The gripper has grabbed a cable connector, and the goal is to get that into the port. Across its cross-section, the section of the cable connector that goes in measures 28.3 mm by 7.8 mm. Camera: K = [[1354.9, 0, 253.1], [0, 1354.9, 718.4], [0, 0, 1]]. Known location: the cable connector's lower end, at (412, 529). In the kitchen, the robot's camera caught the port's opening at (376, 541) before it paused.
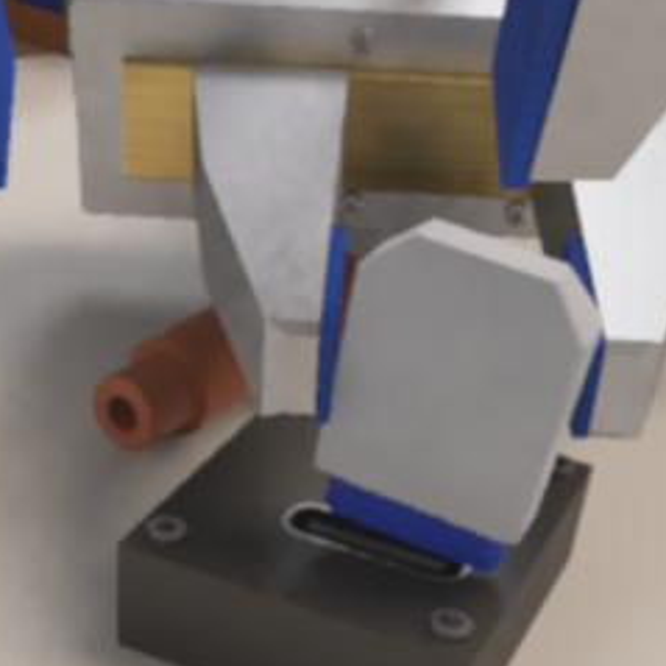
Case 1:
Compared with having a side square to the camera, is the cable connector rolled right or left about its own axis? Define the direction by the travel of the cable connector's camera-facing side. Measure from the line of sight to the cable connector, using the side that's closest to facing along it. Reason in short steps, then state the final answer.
Across its tip, its midline runs from (327, 495) to (500, 564)
Square to the camera, that would run from (322, 504) to (503, 554)
So it's rolled about 12° left
Answer: left

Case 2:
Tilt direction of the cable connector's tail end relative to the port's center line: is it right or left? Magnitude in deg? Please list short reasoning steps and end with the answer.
Tip at (412, 529)
30 mm back along its center line: (465, 348)
If it were straight, that would be at (442, 343)
The difference has a component of 23.0 px right
At about 7.39 px/mm, that's 23.0 / 7.39 = 3.1 mm
Its tail end leans asin(3.1 / 30) = 6° that way, so its tip points left
Answer: right, 6°

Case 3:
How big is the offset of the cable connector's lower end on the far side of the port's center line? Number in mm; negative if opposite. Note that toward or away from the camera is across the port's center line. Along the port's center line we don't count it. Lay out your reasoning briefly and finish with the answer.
Tip at (412, 529), port at (376, 541)
Gap along the axis ≈ 4.0 mm
Pushed straight in, it lands at (409, 551)
Its miss has a component of 5.9 px closer to the camera
Scale that way ≈ 3.61 px/mm
Offset = 5.9 / 3.61 = 1.6 mm
Answer: -1.6

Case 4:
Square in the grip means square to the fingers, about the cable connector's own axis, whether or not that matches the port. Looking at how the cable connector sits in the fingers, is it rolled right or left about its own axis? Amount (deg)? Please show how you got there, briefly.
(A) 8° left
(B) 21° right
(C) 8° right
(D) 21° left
Across its tip, its midline runs from (327, 495) to (500, 564)
Square in the fingers, that would run from (320, 512) to (504, 546)
So it's rolled about 21° left
Answer: D
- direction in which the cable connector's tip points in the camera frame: [-0.16, 0.73, 0.67]
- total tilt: 6°
